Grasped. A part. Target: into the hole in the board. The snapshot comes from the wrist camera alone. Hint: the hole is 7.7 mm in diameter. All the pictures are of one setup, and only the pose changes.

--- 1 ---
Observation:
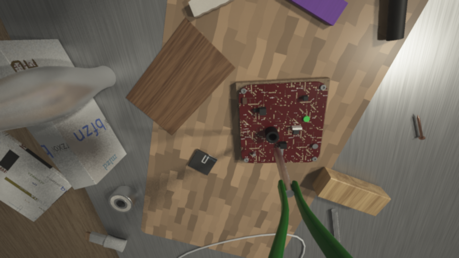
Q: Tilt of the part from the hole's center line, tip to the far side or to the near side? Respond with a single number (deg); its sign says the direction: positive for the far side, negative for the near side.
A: 0

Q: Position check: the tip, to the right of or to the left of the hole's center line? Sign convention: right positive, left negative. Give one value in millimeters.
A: 1.0

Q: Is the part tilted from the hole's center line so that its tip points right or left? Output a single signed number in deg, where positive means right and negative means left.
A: 0
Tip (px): (277, 150)
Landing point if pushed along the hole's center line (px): (274, 140)

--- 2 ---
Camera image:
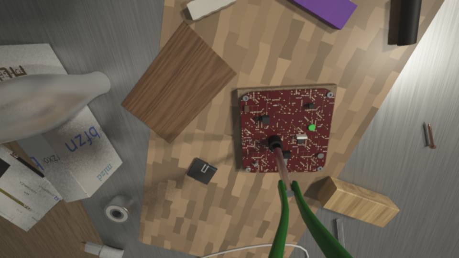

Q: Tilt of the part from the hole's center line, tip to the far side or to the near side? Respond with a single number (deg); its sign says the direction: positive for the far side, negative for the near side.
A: 0

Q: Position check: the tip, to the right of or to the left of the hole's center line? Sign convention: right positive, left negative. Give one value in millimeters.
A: 0.4

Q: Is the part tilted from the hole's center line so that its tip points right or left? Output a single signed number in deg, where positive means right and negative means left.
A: 0
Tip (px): (277, 150)
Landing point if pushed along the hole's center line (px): (276, 147)

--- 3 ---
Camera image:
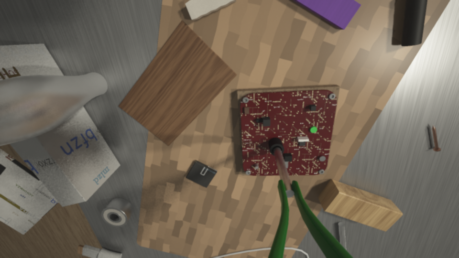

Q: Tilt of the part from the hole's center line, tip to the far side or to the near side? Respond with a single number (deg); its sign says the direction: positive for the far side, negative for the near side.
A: 0

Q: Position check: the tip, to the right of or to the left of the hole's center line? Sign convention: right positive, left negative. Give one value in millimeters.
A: 0.0

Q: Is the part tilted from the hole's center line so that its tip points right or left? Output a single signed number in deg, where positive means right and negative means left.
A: 0
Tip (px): (277, 150)
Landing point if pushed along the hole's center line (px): (277, 150)

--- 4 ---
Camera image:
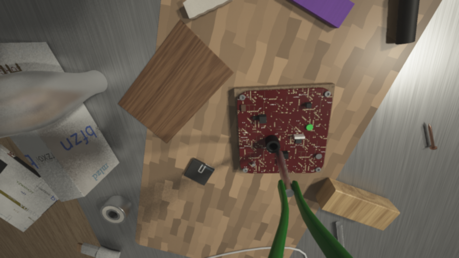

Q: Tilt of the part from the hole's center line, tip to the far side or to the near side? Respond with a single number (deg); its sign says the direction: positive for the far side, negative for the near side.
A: 3

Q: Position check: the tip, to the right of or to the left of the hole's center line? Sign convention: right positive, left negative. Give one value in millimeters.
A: 3.7

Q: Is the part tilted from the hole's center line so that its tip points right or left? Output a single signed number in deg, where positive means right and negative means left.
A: 1
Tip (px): (279, 153)
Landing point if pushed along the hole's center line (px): (278, 151)

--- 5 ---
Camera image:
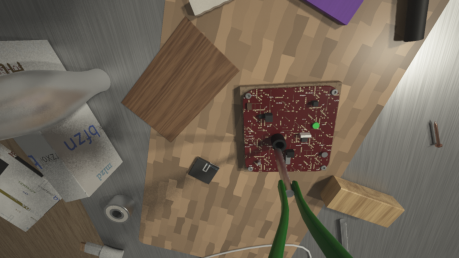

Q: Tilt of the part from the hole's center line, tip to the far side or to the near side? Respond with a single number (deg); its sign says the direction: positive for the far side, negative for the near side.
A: 1

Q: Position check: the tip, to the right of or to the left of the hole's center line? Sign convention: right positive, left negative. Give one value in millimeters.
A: -3.1

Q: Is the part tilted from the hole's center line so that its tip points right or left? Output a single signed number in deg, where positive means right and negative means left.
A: 0
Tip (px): (277, 151)
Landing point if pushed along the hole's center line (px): (277, 149)
